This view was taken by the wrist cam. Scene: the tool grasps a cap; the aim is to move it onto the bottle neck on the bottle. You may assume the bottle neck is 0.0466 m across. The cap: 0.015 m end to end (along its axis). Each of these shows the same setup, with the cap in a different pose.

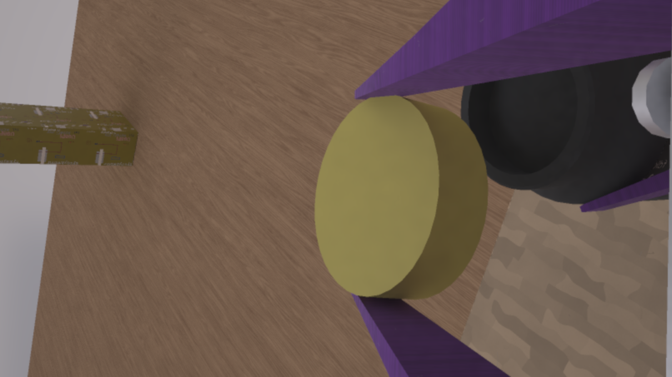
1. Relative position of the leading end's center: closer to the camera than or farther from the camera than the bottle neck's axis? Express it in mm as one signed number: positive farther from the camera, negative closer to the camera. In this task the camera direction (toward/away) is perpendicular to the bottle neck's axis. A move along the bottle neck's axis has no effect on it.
4.1
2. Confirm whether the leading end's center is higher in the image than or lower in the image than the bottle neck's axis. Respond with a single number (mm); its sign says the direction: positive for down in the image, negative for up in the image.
25.4
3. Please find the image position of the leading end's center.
[414, 200]

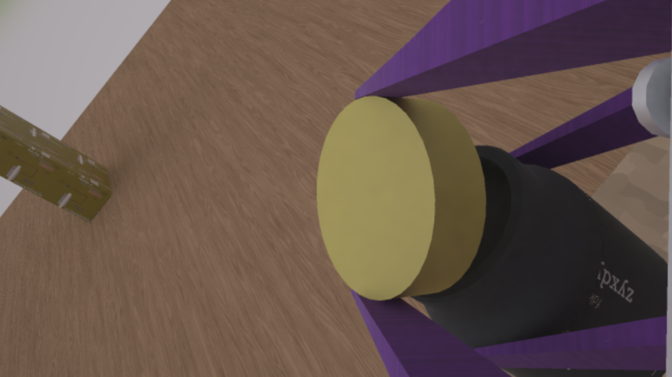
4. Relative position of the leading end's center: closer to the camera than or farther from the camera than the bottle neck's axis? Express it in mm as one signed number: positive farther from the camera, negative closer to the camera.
0.2
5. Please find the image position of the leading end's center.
[414, 195]

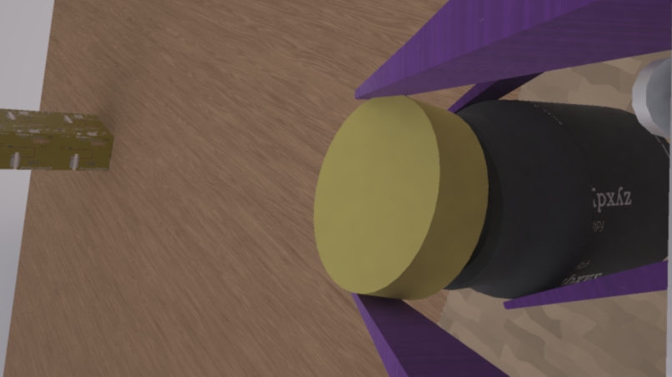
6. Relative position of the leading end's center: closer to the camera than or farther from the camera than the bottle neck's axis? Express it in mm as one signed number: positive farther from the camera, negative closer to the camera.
0.0
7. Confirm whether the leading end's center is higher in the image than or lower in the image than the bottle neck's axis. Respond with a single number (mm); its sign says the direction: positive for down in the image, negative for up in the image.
0.0
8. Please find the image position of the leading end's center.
[414, 201]

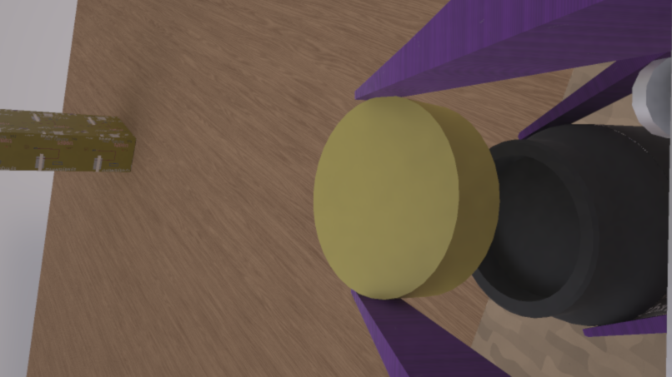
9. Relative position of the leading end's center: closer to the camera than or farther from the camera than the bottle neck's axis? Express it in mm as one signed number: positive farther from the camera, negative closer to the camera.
10.5
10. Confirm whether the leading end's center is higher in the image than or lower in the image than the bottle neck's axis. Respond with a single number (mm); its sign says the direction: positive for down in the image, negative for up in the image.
-8.9
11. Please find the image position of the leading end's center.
[417, 198]

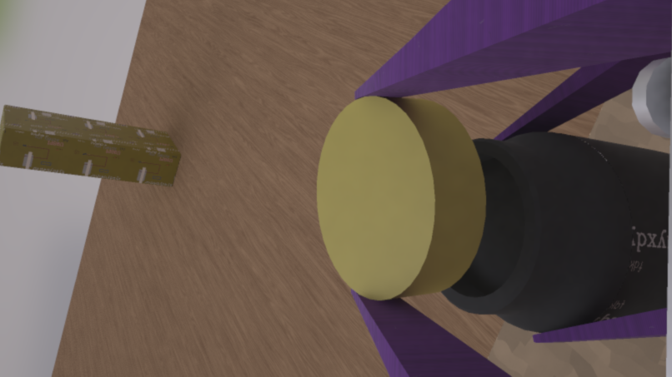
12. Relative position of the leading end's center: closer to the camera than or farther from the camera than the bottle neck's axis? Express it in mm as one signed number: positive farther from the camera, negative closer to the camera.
1.6
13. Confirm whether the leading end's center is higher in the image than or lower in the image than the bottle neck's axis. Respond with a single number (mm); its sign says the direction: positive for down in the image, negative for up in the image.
-6.0
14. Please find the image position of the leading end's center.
[414, 195]

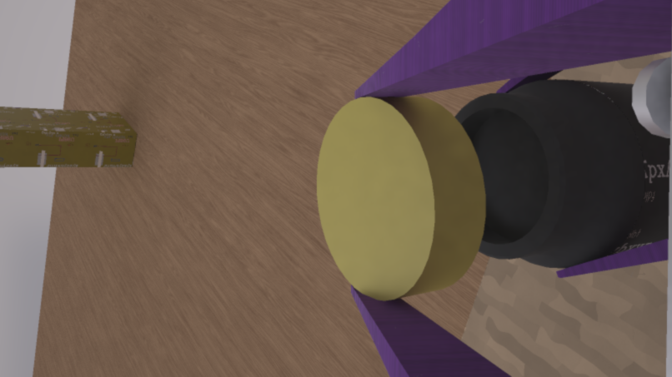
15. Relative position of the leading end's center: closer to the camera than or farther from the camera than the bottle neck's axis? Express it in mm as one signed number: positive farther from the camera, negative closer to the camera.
0.4
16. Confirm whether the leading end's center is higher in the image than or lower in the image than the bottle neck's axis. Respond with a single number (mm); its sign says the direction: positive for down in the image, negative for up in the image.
3.5
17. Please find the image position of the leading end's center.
[414, 192]

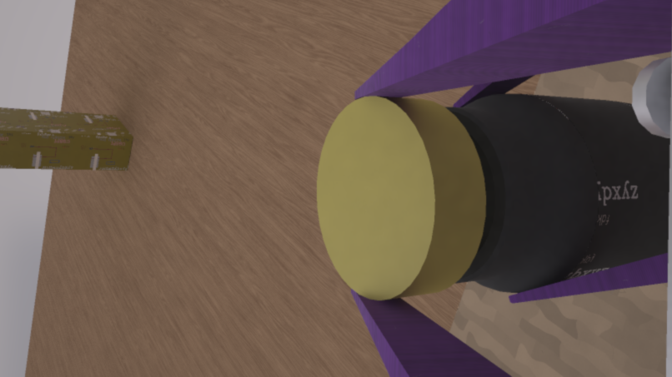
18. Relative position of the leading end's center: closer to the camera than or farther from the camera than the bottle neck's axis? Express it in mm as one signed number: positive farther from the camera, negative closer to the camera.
0.0
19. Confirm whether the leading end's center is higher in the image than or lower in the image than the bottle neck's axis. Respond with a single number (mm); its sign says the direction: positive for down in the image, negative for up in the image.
0.0
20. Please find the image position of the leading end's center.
[414, 195]

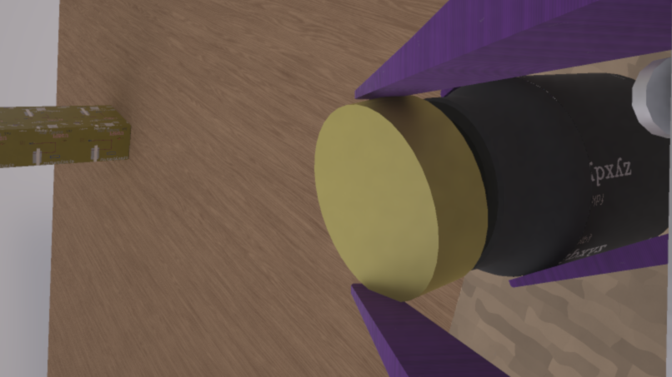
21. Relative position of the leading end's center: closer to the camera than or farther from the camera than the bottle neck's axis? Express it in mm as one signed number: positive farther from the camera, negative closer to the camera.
0.0
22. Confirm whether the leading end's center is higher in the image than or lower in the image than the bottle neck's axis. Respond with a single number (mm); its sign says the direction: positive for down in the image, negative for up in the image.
0.0
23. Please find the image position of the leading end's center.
[414, 188]
